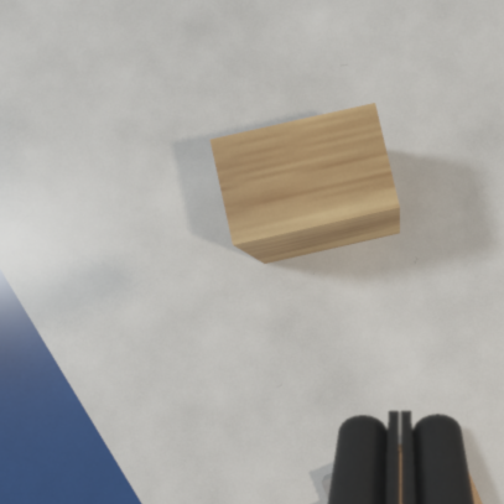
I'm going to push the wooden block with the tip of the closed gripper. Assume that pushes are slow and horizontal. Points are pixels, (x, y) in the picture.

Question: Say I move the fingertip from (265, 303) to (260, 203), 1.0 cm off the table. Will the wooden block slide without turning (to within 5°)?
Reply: No

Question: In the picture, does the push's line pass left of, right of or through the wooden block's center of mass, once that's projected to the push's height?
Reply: Left of it

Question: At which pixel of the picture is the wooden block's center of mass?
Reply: (314, 191)

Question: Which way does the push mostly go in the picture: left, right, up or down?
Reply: up
